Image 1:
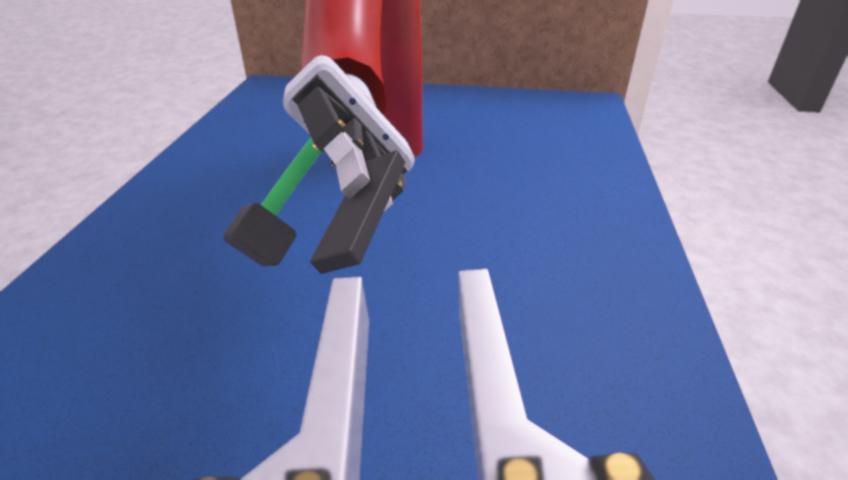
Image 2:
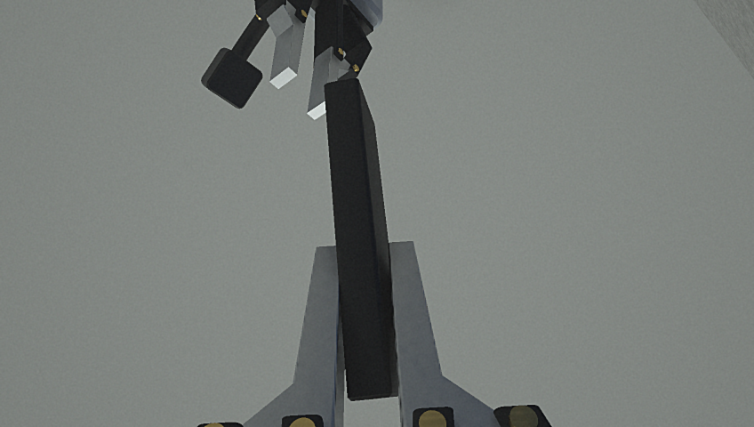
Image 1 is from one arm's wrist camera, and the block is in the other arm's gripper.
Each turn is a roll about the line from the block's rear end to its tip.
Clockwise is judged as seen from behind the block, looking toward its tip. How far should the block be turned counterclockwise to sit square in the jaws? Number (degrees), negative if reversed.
-9

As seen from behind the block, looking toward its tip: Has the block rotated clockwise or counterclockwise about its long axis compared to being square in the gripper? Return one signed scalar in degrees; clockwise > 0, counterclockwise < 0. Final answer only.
-9

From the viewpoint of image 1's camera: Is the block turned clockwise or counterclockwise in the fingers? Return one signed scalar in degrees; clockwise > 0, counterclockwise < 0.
9

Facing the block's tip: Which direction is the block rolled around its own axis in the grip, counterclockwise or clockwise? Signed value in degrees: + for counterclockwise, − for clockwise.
-9
